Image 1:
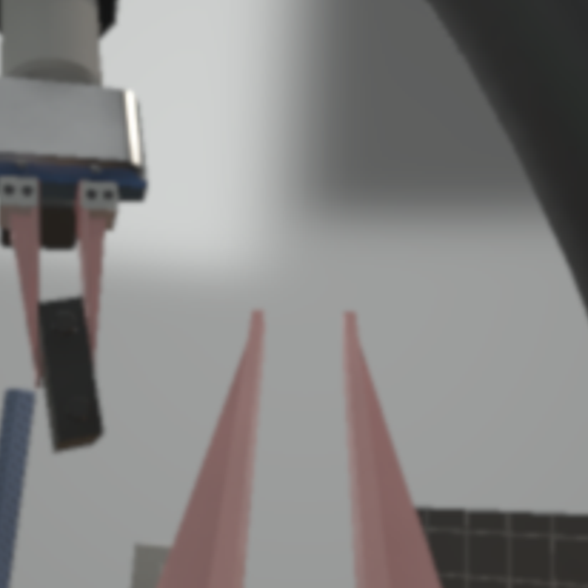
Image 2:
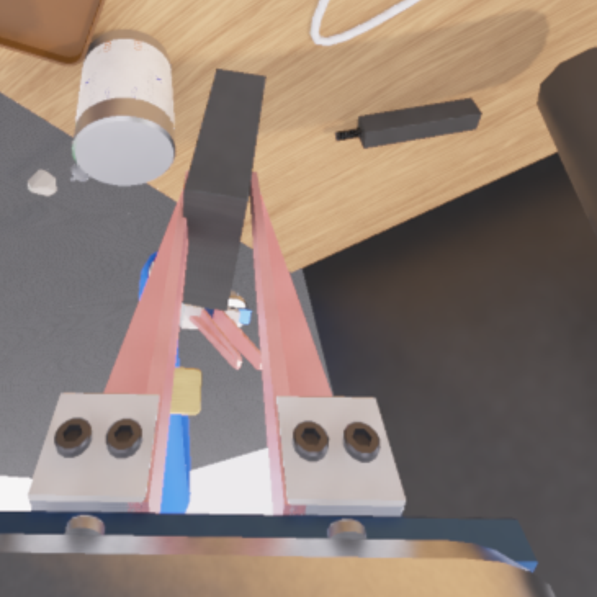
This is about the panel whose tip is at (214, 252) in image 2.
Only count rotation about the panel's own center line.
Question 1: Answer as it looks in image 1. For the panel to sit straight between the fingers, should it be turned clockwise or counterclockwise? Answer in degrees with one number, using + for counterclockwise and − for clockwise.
-8.1

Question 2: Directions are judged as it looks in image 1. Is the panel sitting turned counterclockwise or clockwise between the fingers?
counterclockwise
